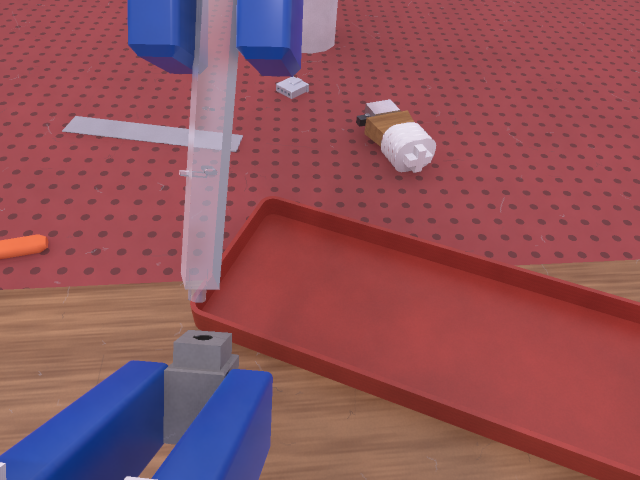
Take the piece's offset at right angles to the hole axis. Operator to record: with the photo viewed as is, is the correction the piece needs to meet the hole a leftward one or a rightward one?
Rightward
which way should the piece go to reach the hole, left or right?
right
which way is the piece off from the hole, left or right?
left
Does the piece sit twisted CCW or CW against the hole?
It sits twisted 26.0° CCW.
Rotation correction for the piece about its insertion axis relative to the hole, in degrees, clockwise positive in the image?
+26.0
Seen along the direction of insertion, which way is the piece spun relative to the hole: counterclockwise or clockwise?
It's spun counterclockwise.
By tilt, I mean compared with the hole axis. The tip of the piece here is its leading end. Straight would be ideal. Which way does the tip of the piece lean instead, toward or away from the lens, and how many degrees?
Away from the lens, 8.9°
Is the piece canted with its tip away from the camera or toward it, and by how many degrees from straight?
Tip away from the camera, 8.9°
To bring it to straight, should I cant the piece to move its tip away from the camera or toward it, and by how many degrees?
Tip toward the camera, 8.9°
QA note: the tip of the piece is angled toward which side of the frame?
Left
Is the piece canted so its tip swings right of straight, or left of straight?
Left
